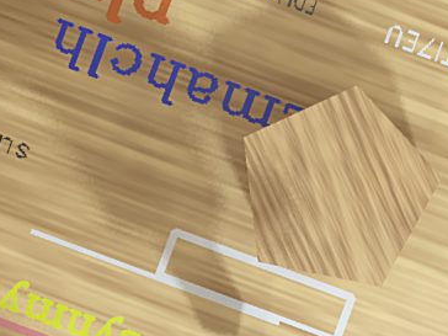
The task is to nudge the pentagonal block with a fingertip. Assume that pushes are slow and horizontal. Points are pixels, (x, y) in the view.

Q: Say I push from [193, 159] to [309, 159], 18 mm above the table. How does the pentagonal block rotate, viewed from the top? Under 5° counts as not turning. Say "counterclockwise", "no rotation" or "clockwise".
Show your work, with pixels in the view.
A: In the view, it goes mostly right.
The center of mass is at [335, 186].
The push's line passes above the center of mass.
Pushing right, above the center of mass, turns it clockwise.
Answer: clockwise
